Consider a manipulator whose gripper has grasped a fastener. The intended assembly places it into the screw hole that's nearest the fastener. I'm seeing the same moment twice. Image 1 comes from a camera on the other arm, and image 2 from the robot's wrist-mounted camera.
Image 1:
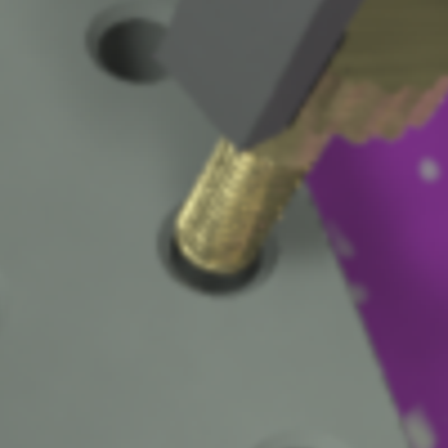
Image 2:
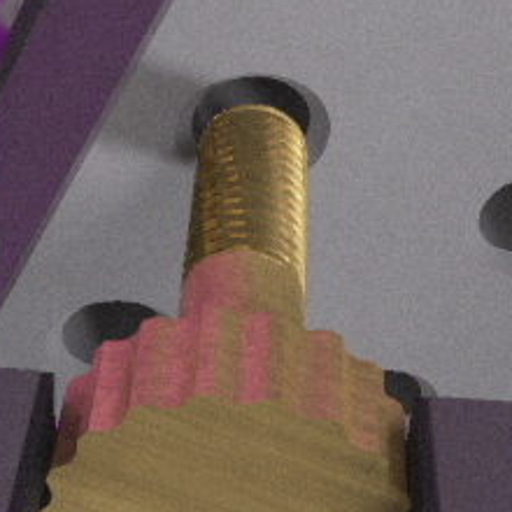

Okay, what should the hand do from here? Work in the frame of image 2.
Swing the fastener's back end 6.3° right and 9.6° away from the camera, pivoting on its tip. Shift the fastener 0.8 mm towards the camera. Then slide it straight in.
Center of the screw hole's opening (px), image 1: [218, 245]
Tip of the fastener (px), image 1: [215, 237]
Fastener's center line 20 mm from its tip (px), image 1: [264, 156]
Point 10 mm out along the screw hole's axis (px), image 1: [227, 204]
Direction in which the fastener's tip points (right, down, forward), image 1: [-0.25, 0.43, 0.87]
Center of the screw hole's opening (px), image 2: [252, 134]
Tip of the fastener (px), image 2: [253, 147]
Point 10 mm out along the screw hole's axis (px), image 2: [261, 197]
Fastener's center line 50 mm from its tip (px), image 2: [228, 493]
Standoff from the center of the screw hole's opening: 1.2 mm
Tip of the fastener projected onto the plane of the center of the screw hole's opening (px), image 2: [252, 139]
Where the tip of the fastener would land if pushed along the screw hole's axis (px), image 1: [214, 242]
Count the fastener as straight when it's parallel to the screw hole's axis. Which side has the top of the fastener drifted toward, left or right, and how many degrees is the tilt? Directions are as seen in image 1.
Right, 11.4°
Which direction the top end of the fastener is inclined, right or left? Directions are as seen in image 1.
It is inclined to the right.
